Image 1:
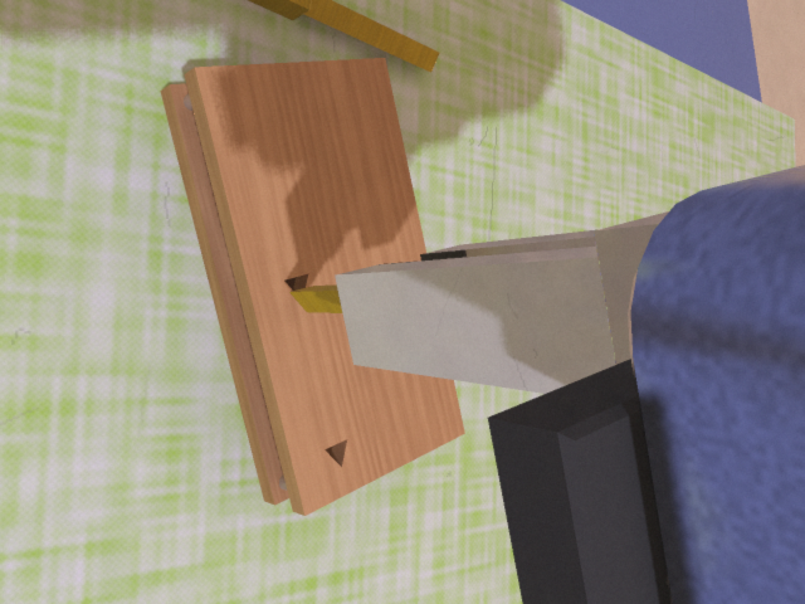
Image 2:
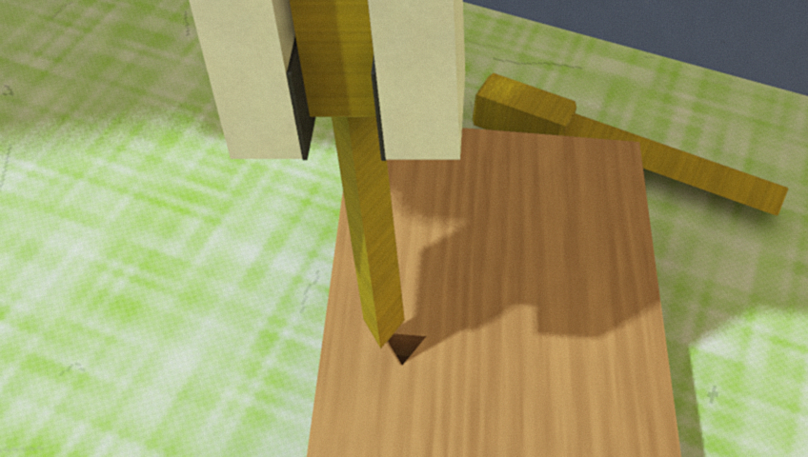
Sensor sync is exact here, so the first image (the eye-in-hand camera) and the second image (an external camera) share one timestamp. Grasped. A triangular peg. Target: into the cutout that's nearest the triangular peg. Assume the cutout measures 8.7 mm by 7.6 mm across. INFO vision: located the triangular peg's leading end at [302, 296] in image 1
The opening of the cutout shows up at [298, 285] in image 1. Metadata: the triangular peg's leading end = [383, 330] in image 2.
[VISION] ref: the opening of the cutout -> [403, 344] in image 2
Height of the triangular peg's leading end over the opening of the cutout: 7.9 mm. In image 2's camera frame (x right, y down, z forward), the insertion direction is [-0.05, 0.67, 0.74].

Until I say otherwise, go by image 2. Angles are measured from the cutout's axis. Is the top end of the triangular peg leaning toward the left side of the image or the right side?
Left side

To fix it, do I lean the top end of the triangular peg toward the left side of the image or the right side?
Right side

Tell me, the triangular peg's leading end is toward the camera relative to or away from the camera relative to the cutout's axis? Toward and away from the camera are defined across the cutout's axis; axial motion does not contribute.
toward
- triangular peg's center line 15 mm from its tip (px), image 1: [326, 296]
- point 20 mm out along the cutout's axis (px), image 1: [336, 281]
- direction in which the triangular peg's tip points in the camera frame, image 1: [-0.53, 0.00, 0.84]
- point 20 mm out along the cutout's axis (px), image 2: [409, 279]
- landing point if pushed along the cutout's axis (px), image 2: [381, 354]
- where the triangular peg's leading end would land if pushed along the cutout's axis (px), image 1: [288, 297]
